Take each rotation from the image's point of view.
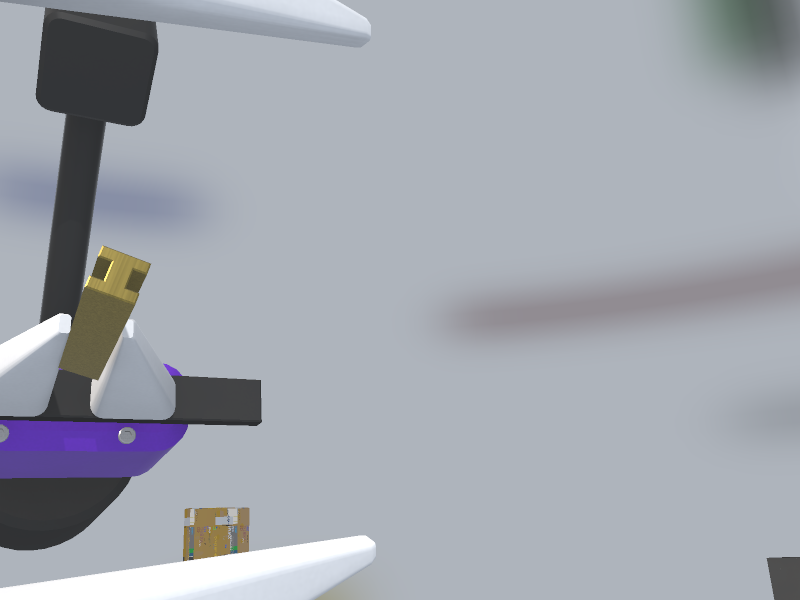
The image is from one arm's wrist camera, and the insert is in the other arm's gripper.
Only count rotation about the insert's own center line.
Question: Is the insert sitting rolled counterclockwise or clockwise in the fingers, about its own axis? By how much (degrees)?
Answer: Clockwise, 16.5°

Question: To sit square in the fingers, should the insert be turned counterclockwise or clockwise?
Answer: Counterclockwise
